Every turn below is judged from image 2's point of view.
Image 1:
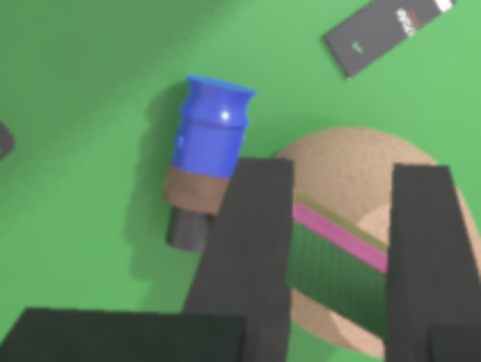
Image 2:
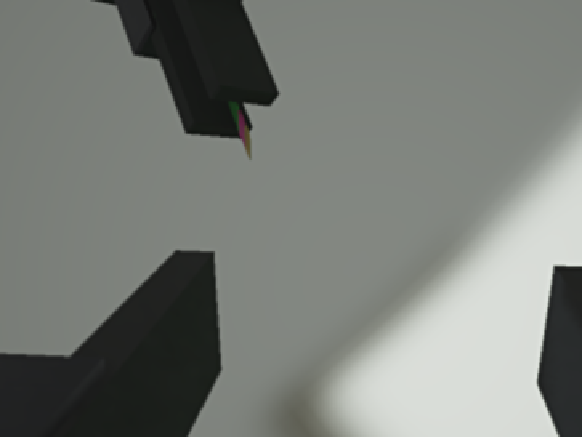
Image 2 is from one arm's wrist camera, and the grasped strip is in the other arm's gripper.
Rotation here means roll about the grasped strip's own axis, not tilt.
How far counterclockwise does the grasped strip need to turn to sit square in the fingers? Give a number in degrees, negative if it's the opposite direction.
-31
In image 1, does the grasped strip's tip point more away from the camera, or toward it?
Away
